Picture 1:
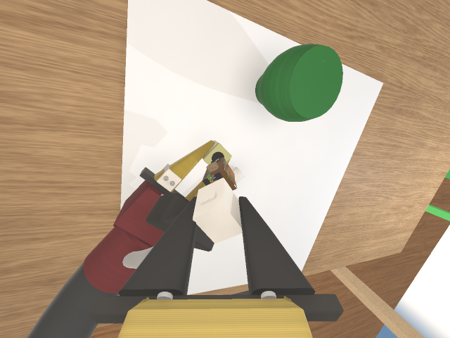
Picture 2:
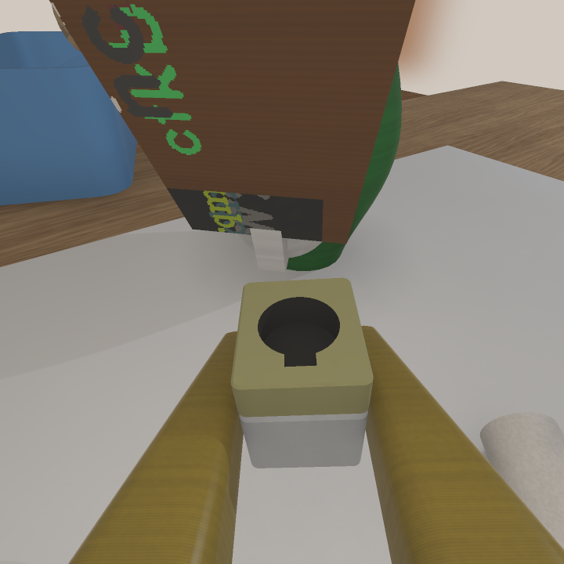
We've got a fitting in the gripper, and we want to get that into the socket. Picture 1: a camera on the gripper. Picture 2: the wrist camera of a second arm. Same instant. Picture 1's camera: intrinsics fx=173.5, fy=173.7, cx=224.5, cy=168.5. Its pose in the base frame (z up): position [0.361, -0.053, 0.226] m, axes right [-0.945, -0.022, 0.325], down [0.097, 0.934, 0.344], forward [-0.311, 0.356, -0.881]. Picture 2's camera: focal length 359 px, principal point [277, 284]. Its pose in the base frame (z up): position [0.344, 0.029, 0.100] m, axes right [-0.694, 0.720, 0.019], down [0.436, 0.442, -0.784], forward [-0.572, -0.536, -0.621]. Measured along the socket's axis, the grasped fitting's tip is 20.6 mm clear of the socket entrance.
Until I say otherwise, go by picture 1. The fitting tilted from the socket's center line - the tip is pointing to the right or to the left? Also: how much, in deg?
Right, 14 degrees
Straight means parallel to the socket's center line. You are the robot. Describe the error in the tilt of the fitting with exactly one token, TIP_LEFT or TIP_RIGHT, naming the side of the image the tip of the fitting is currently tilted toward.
TIP_RIGHT
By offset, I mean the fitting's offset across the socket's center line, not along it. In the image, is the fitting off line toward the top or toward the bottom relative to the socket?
Toward the bottom
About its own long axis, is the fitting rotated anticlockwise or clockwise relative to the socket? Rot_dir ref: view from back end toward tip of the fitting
Clockwise
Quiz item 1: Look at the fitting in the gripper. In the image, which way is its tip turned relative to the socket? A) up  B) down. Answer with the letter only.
A
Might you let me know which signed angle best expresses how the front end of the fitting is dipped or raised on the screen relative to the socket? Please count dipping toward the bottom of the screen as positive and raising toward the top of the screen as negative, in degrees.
-12°
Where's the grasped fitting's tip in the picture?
[220, 164]
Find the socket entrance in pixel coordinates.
[218, 158]
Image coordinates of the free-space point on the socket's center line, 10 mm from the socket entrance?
[220, 160]
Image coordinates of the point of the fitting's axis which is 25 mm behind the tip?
[220, 178]
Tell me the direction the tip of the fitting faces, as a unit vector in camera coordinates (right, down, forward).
[-0.01, -0.50, 0.87]
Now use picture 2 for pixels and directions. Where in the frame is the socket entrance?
[298, 323]
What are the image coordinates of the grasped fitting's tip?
[284, 222]
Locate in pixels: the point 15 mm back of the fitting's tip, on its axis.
[274, 111]
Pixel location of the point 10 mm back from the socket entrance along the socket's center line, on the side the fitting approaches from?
[296, 276]
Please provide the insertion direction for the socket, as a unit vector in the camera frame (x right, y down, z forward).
[0.07, 0.78, 0.63]
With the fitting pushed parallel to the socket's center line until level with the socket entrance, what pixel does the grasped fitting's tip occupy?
[292, 333]
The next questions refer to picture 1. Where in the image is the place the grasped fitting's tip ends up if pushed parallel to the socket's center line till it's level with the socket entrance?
[215, 158]
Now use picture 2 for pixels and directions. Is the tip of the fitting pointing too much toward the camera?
No
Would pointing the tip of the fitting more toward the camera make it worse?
No
